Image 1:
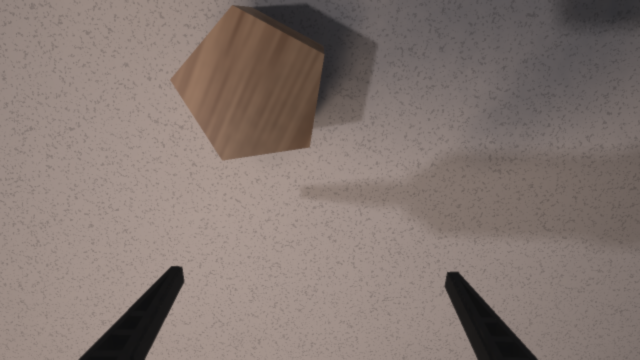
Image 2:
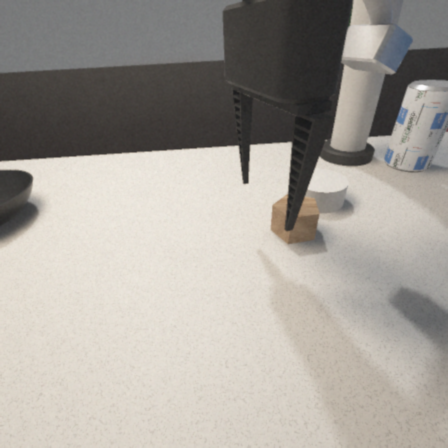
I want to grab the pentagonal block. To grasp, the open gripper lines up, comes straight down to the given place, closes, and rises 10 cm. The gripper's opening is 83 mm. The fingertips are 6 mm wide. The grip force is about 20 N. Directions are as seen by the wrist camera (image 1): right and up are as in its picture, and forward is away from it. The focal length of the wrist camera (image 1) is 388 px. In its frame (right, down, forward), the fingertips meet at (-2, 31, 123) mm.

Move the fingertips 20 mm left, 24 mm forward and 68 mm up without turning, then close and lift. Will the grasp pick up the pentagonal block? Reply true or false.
true

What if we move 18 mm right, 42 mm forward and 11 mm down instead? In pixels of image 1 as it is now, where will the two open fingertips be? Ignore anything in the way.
(261, 274) and (455, 278)

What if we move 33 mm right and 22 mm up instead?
(286, 204) and (548, 209)

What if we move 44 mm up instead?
(183, 135) and (445, 140)
